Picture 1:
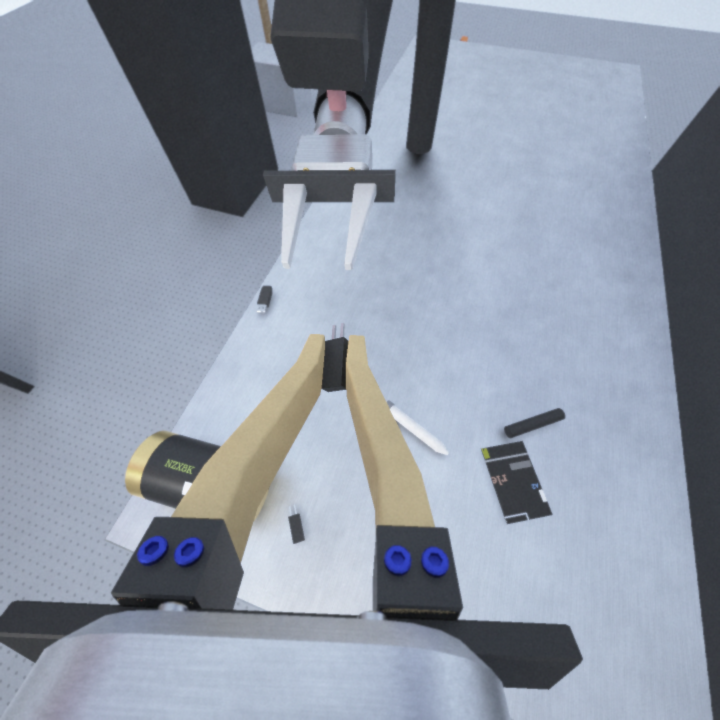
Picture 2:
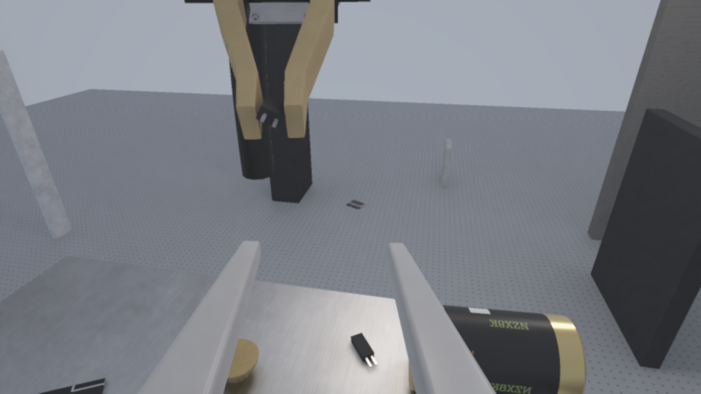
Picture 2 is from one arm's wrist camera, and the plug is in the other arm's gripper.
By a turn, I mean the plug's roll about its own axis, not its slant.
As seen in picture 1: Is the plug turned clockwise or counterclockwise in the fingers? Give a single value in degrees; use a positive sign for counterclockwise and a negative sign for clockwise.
28
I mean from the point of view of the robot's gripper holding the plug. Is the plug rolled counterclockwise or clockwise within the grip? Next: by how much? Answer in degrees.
28 degrees counterclockwise
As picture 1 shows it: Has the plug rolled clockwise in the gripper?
No
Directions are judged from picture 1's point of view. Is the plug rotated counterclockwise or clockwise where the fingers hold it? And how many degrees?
28 degrees counterclockwise
